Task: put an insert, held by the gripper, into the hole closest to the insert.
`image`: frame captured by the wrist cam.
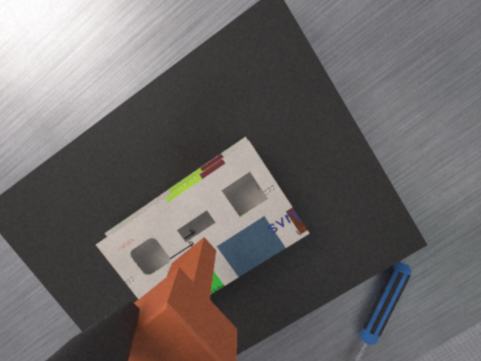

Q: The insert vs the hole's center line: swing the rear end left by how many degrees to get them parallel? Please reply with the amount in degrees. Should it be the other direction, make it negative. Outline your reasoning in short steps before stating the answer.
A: Leading end at x=193, y=256
50 mm back along its center line: x=180, y=305
If it were straight, that would be at x=189, y=304
The difference has a component of 8.1 px left
At about 2.75 px/mm, that's 8.1 / 2.75 = 2.9 mm
Its rear end leans asin(2.9 / 50) = 3° that way, so its leading end points right
Answer: -3

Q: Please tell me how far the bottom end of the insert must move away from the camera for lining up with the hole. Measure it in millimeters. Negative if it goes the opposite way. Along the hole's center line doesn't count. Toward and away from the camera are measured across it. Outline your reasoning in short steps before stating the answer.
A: Leading end at x=193, y=256, hole at x=196, y=226
Gap along the axis ≈ 44.9 mm
Pushed straight in, it lands at x=196, y=229
Its miss has a component of 2.7 px away from the camera
Scale that way ≈ 1.69 px/mm
Offset = 2.7 / 1.69 = 1.6 mm
Answer: -1.6

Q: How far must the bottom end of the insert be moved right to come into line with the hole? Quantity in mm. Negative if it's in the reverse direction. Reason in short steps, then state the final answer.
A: Leading end at x=193, y=256, hole at x=196, y=226
Gap along the axis ≈ 44.9 mm
Pushed straight in, it lands at x=196, y=229
Its miss has a component of 0.7 px right
Scale that way ≈ 1.76 px/mm
Offset = 0.7 / 1.76 = 0.4 mm
Answer: -0.4

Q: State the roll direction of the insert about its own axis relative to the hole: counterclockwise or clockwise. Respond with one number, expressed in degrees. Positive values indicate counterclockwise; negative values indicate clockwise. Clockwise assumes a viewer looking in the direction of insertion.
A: 7

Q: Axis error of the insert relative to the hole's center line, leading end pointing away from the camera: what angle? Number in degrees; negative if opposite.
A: -1
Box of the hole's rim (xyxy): [176, 210, 216, 242]
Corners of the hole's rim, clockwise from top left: x=176, y=230, x=206, y=210, x=216, y=223, x=185, y=242
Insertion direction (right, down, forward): [0.04, -0.28, 0.96]
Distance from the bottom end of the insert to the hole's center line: 1.6 mm
